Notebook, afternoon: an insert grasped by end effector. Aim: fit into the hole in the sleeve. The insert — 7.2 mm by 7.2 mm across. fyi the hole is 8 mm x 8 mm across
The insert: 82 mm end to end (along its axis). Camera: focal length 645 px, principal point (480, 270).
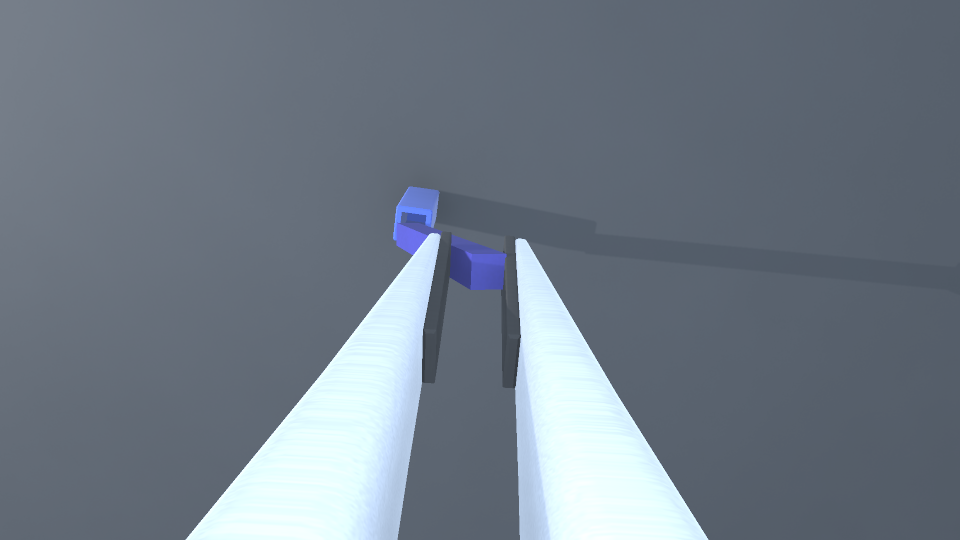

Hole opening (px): (412, 225)
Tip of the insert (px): (407, 234)
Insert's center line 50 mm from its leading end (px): (447, 252)
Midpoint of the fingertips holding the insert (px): (476, 255)
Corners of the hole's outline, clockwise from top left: (401, 211), (426, 215), (423, 239), (399, 235)
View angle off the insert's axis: 12°
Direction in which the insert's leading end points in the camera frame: [-0.30, -0.14, 0.94]

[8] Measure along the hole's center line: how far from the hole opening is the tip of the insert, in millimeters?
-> Hard to tell from nearly end-on: about 0 to 6 mm. A look from the side would settle it.
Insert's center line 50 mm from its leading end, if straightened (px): (386, 282)
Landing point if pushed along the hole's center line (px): (408, 231)

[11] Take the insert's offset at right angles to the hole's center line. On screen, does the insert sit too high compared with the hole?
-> No

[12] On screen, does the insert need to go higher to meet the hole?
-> Yes

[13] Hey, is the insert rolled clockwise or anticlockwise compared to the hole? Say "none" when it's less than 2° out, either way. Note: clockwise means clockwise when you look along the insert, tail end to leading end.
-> Anticlockwise

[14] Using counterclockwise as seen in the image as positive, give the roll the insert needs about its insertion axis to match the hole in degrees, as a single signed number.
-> -5

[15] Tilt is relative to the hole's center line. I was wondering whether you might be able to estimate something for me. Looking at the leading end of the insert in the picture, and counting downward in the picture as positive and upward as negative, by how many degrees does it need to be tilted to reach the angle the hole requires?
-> -8°

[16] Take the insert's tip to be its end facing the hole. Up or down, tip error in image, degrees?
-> Down 8°

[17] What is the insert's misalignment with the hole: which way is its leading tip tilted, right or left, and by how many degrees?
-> Left, 17 degrees

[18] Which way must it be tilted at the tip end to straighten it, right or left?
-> right
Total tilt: 19°
